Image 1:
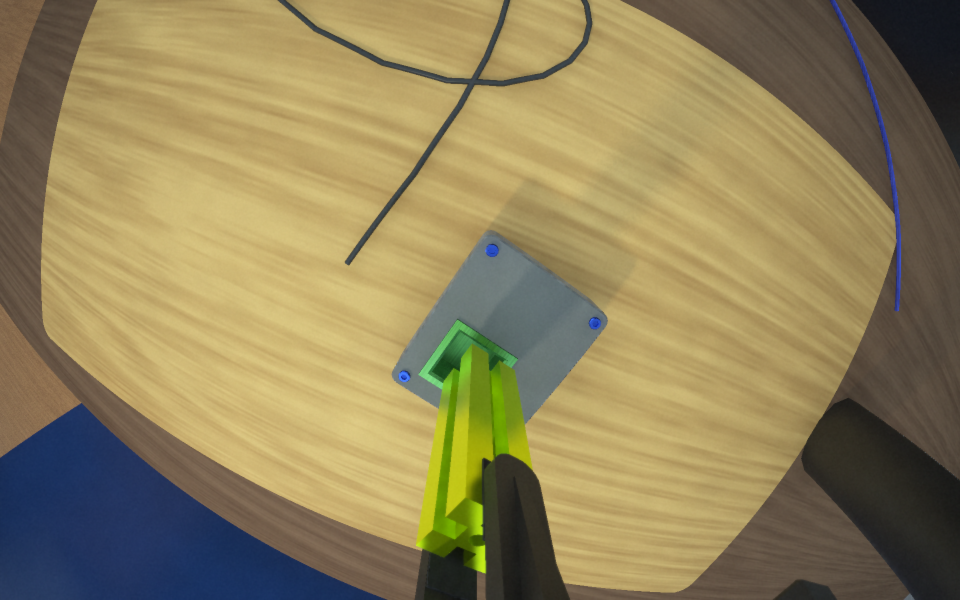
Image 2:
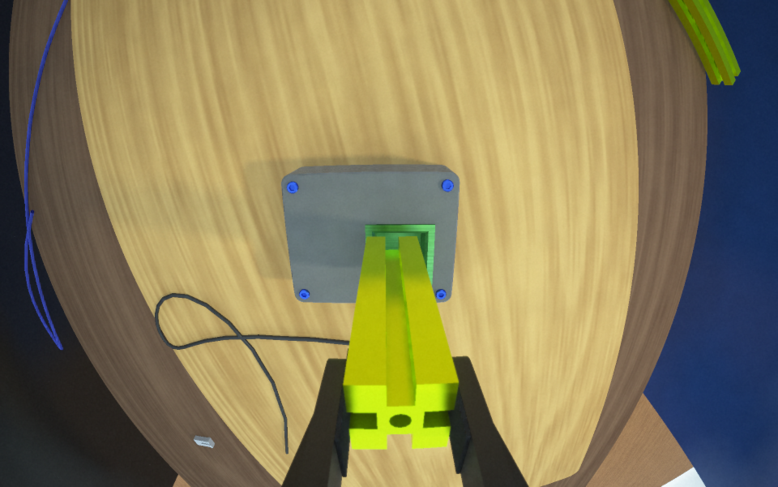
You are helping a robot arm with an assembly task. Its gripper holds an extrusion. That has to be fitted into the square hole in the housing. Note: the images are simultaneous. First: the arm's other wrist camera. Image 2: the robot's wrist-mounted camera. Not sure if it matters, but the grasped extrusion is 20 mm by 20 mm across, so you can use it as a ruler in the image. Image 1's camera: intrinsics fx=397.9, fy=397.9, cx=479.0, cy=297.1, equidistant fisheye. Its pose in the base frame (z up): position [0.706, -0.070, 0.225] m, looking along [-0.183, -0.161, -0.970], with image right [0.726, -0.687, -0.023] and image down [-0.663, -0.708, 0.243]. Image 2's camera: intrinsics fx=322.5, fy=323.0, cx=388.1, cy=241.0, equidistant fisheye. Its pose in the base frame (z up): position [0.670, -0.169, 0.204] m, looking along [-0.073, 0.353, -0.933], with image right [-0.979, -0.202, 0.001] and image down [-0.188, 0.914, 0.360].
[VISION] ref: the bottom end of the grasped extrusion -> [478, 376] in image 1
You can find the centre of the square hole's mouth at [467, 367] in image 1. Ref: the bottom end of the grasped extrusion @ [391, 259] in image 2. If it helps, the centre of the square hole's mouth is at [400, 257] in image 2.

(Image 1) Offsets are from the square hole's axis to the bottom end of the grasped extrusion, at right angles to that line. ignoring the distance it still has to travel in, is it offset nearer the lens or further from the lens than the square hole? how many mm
nearer the lens, 1.4 mm
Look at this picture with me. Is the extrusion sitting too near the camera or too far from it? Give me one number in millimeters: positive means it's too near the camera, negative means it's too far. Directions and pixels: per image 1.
+1.4 mm
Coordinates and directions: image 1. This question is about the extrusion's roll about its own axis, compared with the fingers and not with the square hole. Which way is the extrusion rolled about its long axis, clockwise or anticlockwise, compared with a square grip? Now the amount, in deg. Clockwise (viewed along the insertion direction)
0°
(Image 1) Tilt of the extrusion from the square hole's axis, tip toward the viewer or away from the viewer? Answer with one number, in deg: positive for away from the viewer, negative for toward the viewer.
-2
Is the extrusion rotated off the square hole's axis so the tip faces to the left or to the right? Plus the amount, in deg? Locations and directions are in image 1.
1° left
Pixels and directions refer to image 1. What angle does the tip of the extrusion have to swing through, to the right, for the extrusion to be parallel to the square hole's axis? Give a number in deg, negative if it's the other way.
1
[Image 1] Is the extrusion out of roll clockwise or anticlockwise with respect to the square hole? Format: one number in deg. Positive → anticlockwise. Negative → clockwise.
0
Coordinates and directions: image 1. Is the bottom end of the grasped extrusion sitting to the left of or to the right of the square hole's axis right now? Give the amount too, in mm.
4.9 mm right
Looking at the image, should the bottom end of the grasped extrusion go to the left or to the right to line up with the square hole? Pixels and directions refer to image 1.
left
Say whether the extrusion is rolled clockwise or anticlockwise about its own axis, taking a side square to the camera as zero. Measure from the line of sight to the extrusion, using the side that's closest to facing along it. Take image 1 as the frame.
clockwise
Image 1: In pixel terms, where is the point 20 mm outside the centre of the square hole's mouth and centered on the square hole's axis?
[464, 389]
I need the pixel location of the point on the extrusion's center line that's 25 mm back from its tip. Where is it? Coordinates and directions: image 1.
[478, 409]
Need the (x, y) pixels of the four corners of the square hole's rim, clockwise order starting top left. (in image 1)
[460, 332], [504, 361], [474, 399], [431, 372]
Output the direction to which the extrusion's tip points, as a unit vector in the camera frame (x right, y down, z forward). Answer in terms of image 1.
[0.00, -0.27, 0.96]
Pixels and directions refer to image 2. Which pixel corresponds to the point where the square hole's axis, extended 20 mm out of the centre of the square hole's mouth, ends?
[401, 278]
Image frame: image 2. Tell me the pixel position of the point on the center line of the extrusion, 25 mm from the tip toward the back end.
[393, 288]
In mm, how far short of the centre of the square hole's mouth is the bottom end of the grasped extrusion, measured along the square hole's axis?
10.5 mm
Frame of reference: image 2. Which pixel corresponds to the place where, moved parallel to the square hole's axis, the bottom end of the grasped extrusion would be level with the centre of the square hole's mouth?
[391, 250]
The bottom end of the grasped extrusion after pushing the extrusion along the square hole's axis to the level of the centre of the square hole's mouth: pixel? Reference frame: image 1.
[479, 365]
